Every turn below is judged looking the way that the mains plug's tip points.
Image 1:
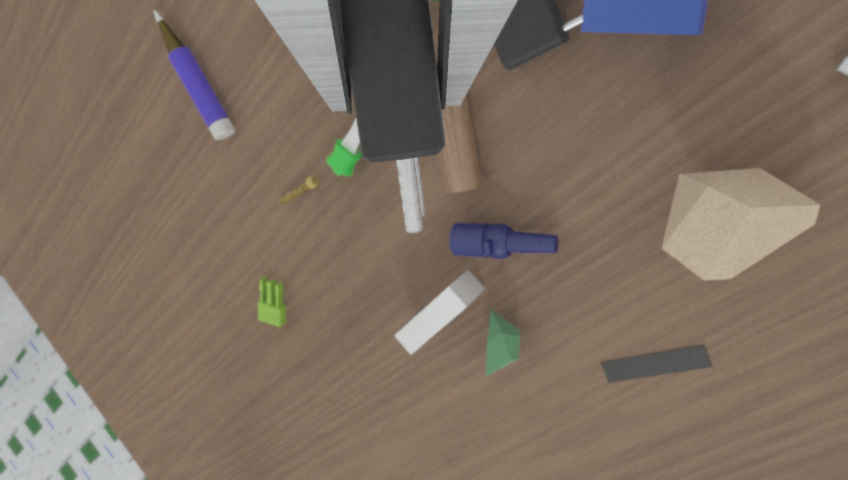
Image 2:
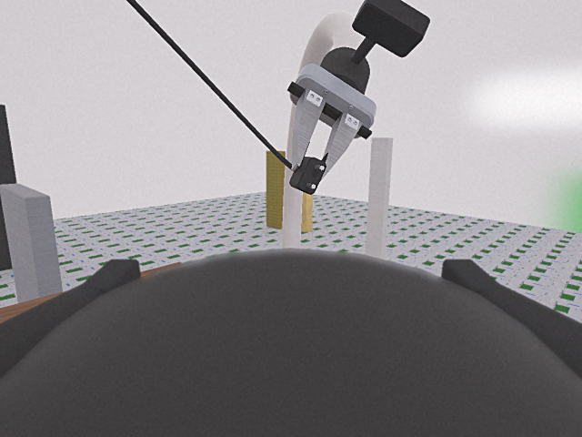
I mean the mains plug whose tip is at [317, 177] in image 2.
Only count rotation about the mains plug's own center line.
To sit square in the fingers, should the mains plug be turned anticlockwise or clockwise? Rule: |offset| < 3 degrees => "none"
Anticlockwise
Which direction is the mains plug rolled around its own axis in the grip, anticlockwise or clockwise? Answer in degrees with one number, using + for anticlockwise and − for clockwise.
-5
